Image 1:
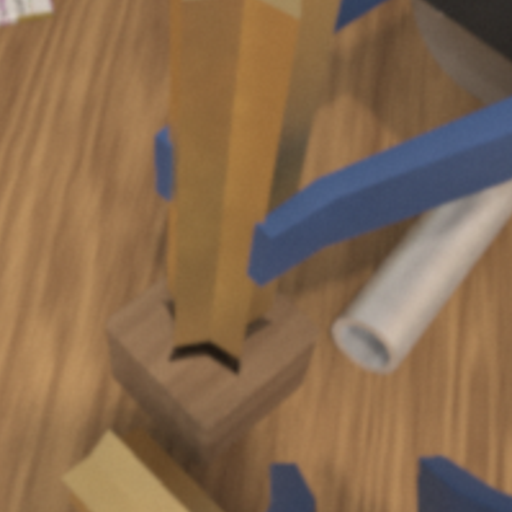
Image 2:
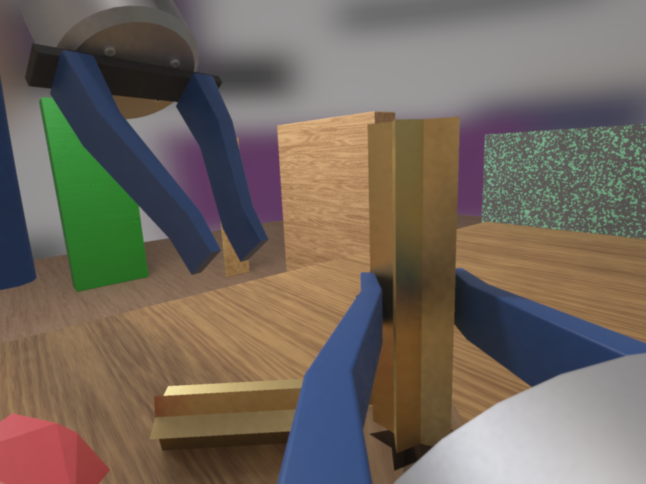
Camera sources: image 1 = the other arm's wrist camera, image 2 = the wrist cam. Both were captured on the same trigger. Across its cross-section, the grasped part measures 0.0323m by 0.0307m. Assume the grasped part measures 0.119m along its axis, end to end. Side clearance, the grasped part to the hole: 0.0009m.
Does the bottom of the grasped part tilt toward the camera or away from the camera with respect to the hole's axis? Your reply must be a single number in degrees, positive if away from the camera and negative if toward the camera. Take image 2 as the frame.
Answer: 0.0
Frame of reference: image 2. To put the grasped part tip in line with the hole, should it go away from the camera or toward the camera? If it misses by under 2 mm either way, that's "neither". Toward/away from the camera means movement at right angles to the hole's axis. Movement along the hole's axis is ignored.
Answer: neither
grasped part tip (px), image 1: [215, 313]
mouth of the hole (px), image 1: [213, 326]
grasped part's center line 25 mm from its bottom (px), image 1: [221, 266]
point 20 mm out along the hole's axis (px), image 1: [216, 291]
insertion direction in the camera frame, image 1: [-0.01, 0.43, 0.90]
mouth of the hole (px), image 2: [414, 441]
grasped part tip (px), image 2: [414, 427]
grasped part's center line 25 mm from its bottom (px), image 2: [415, 371]
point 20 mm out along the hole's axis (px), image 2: [414, 397]
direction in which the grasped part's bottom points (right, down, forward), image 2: [0.04, 0.98, 0.21]
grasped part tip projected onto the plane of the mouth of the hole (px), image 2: [414, 442]
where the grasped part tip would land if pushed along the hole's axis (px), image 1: [214, 325]
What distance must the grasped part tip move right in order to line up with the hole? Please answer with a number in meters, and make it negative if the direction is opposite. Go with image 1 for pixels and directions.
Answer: -0.0004
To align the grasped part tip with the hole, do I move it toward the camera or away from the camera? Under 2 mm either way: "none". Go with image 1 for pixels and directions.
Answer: none
